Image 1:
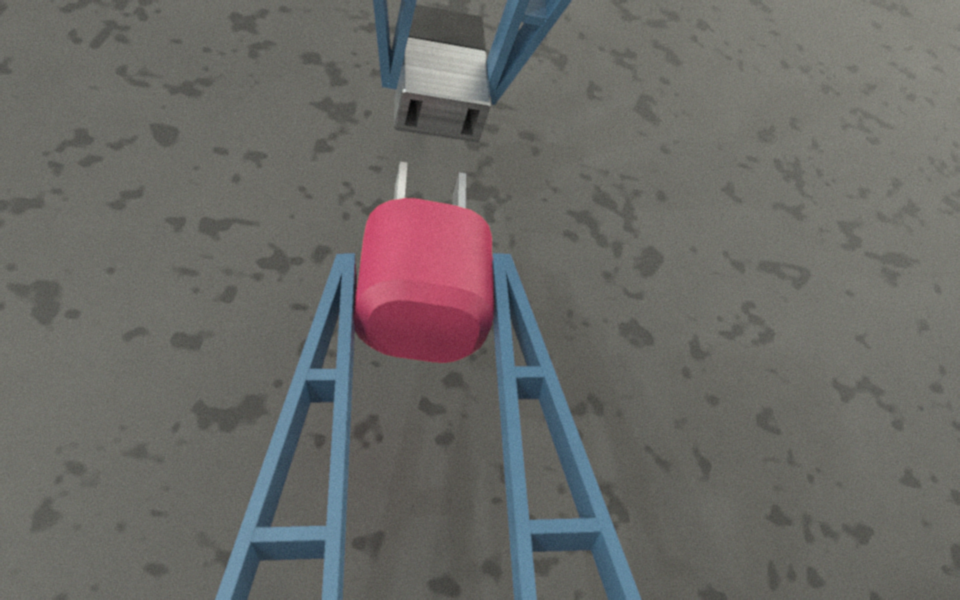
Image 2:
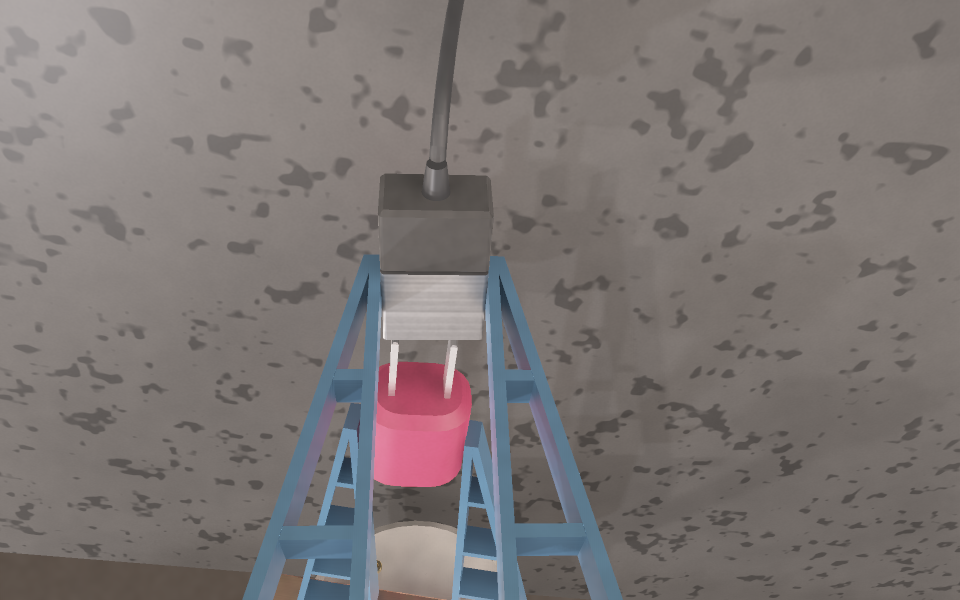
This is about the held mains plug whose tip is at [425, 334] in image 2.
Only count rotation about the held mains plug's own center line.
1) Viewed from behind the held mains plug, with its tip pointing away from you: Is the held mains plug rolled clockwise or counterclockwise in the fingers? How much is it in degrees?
Clockwise, 10°
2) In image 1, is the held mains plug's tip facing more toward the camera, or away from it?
Away
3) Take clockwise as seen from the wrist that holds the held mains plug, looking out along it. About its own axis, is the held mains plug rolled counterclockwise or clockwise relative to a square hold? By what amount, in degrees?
Clockwise, 10°
